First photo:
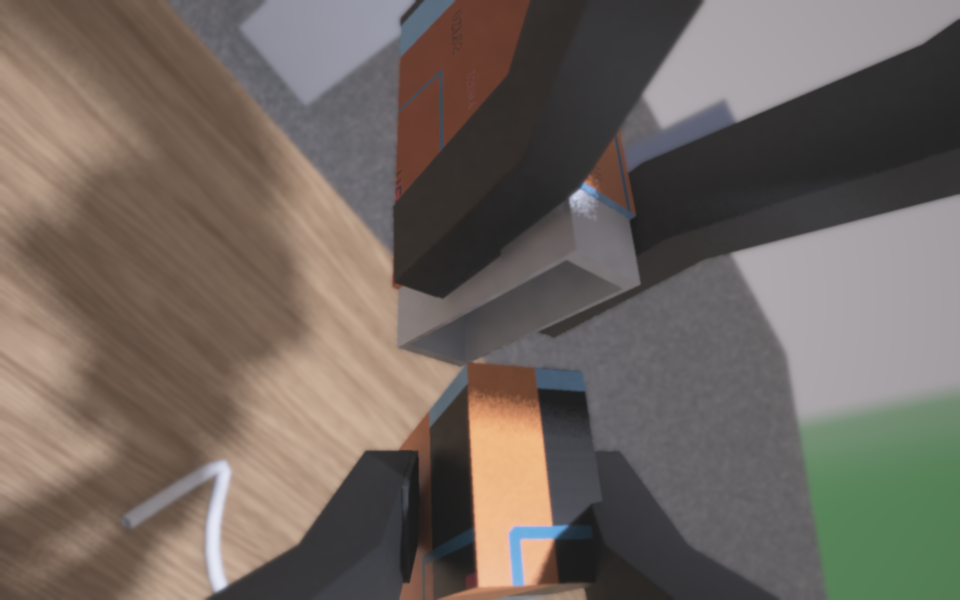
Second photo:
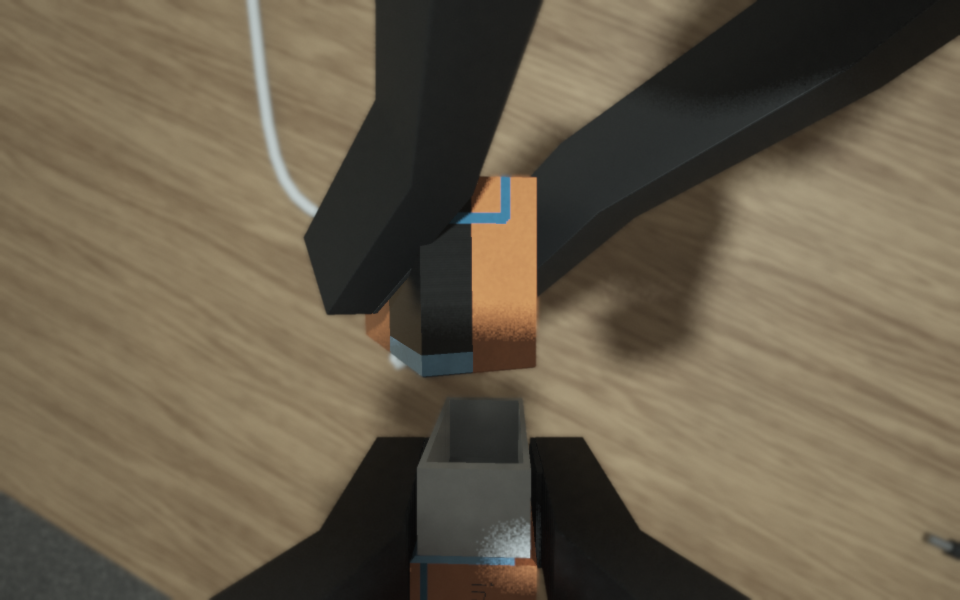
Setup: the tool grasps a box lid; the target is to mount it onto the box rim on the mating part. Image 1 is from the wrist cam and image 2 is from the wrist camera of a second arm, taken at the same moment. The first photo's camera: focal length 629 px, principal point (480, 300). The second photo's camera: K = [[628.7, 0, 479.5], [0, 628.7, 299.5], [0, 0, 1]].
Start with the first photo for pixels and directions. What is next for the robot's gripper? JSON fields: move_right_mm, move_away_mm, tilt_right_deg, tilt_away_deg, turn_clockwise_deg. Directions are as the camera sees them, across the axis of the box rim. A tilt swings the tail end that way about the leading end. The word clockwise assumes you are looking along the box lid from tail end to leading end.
{"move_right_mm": 5.7, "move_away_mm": -17.7, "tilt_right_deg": -1, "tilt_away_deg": 1, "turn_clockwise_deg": 23}
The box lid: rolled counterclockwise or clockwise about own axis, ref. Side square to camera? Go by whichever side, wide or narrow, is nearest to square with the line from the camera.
Clockwise
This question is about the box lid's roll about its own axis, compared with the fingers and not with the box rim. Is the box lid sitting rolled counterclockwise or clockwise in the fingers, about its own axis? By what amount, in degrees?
Clockwise, 20 degrees
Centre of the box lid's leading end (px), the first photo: (478, 413)
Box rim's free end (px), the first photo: (508, 318)
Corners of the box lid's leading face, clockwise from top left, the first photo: (466, 360), (582, 370), (486, 449), (398, 446)
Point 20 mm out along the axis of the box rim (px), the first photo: (516, 446)
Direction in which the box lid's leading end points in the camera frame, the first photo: [-0.06, -0.88, 0.48]
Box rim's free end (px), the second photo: (480, 426)
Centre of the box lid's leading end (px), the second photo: (438, 349)
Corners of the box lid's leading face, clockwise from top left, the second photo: (365, 336), (449, 330), (536, 368), (422, 378)
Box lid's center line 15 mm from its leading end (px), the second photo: (437, 267)
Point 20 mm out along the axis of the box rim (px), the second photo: (480, 297)
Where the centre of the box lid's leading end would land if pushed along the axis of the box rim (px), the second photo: (438, 400)
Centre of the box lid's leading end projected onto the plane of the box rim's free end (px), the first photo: (476, 363)
